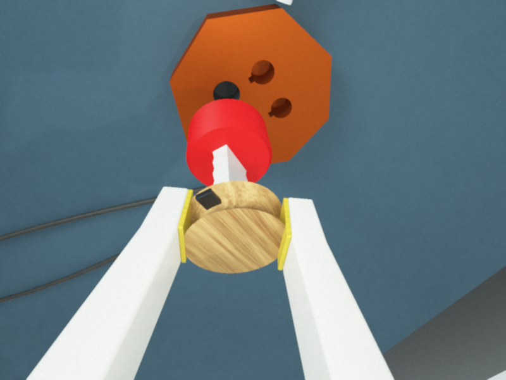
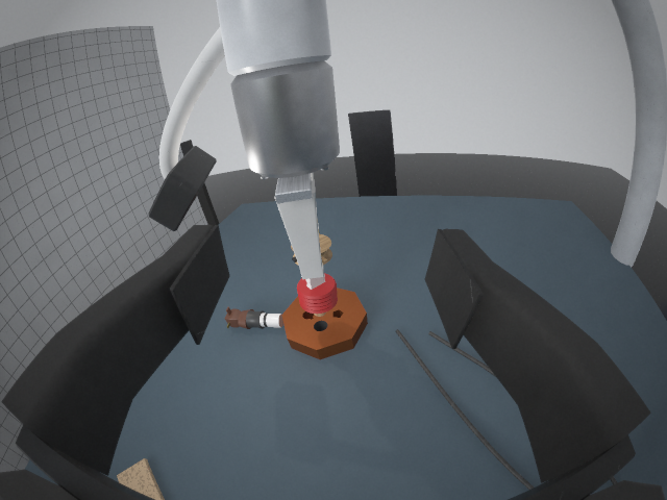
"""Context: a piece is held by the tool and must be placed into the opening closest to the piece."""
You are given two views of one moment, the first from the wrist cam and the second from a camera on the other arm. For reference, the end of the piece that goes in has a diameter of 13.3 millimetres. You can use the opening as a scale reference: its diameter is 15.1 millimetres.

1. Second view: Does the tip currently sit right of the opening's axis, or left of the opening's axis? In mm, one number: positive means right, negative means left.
3.4
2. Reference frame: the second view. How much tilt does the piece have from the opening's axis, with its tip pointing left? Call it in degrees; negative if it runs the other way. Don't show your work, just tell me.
5
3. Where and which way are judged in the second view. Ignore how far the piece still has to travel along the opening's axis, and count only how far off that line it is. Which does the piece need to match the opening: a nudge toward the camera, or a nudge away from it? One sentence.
It needs a nudge away from the camera.
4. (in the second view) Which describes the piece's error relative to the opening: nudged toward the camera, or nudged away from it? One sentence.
It's nudged toward the camera.
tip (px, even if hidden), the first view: (226, 117)
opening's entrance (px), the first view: (226, 94)
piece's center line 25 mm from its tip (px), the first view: (228, 145)
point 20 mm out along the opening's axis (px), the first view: (228, 108)
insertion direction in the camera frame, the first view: [-0.12, -0.61, 0.78]
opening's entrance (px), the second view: (320, 325)
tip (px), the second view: (320, 311)
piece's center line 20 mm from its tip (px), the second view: (318, 297)
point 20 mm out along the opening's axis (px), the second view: (316, 313)
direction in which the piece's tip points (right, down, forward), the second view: [0.06, 0.83, 0.55]
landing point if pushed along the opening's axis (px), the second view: (324, 326)
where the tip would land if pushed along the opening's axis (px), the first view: (224, 100)
